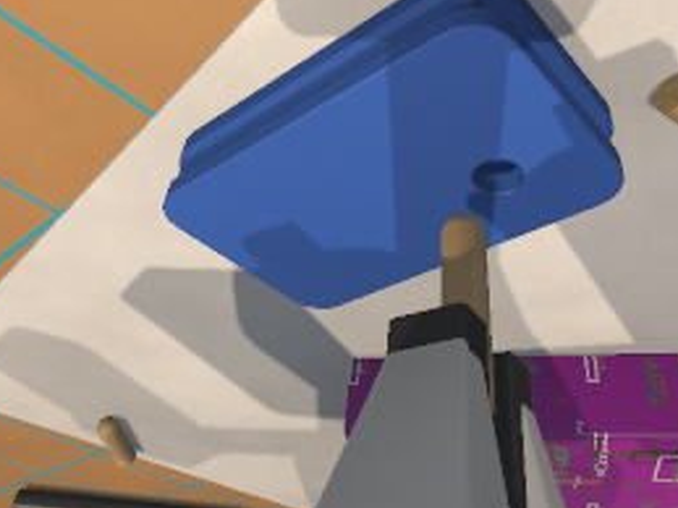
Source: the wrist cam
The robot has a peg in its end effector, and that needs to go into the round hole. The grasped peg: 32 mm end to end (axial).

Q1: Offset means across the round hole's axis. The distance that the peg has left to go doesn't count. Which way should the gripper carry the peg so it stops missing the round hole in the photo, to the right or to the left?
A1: It should carry it to the right.
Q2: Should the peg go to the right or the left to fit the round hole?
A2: It should go to the right.
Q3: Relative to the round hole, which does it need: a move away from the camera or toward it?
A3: toward
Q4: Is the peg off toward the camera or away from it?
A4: away
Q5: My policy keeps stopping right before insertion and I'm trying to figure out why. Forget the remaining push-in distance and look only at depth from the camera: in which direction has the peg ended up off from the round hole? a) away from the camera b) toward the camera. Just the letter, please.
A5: a
